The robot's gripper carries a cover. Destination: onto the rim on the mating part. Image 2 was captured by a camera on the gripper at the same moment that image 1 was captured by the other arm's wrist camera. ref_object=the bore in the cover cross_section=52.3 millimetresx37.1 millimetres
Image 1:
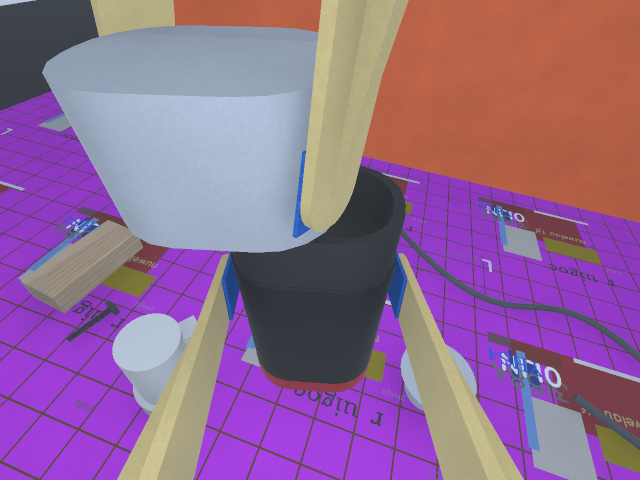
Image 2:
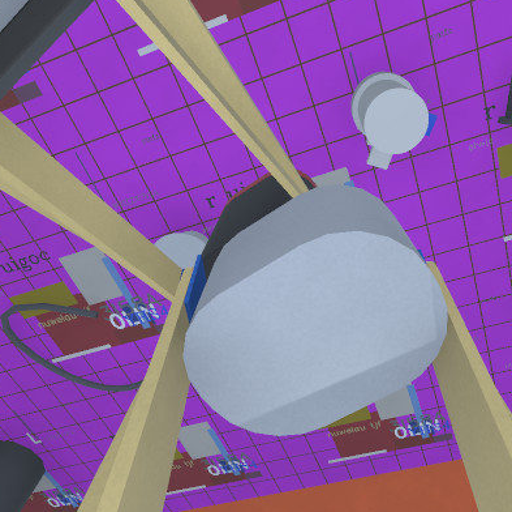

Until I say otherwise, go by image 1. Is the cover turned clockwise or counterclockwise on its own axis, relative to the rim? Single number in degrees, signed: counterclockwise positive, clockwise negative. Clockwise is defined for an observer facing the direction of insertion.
0
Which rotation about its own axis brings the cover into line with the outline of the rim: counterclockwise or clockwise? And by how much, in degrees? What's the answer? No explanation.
0°
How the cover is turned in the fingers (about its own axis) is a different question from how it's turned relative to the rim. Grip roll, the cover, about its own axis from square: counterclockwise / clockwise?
counterclockwise
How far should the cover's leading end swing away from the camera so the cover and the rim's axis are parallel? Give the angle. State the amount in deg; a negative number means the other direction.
0
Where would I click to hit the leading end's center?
(236, 195)
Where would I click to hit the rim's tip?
(313, 197)
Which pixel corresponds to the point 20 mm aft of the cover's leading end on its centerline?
(221, 124)
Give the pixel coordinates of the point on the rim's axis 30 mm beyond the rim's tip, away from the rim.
(313, 86)
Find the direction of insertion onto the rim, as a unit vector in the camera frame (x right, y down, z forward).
[0.00, 0.70, 0.71]
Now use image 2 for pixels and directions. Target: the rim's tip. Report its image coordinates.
(258, 311)
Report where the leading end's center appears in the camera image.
(309, 272)
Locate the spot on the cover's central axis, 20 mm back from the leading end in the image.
(311, 308)
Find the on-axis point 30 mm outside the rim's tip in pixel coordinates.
(248, 378)
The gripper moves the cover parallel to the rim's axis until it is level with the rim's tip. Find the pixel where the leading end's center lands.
(309, 268)
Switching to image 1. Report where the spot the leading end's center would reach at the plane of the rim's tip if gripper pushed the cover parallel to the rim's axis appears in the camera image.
(237, 202)
